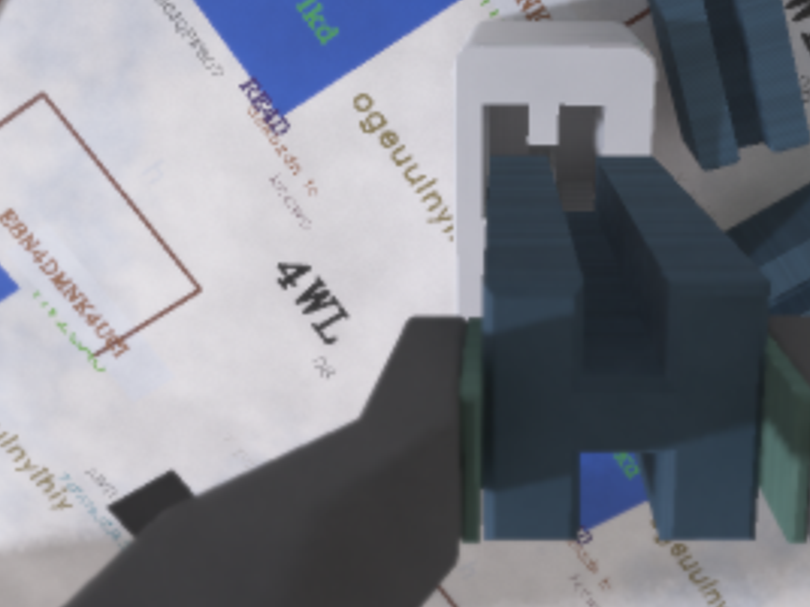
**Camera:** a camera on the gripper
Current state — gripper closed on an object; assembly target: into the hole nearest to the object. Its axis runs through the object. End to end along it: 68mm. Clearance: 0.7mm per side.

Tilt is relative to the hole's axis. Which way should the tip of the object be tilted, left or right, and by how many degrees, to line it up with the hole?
Right, 3 degrees
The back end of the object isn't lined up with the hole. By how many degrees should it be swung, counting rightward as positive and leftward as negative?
-3°
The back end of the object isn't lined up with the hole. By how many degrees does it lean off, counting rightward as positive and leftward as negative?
+3°
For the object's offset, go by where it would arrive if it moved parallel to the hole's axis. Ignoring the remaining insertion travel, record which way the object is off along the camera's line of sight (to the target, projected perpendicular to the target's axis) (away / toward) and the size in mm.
Toward, 4.0 mm
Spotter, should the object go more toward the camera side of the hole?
No
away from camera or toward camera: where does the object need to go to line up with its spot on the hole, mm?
away from camera, 4.0 mm
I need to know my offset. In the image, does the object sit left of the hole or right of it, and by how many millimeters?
Right of it, 5.2 mm
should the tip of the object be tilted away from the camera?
no
